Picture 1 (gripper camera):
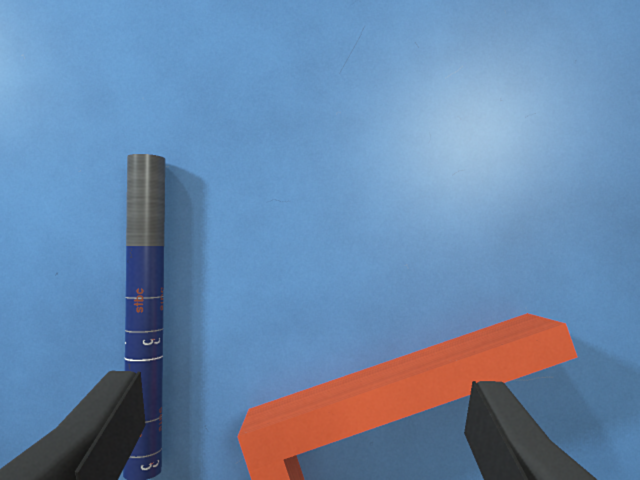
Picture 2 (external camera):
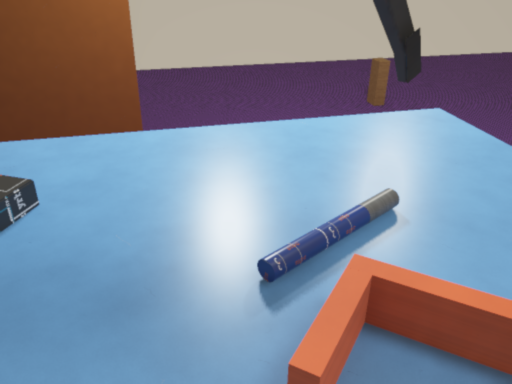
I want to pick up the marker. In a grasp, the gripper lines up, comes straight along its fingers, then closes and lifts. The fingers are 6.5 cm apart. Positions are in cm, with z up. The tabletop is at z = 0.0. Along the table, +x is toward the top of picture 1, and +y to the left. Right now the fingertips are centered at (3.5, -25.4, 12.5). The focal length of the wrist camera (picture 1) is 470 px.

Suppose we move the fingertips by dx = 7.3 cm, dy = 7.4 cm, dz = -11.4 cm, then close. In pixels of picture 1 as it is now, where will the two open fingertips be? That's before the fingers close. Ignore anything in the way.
(69, 155) and (215, 160)

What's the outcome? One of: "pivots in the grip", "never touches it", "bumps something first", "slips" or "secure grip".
secure grip

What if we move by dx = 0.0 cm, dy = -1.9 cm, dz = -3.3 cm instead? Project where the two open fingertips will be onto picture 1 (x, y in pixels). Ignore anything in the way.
(256, 360) and (494, 367)
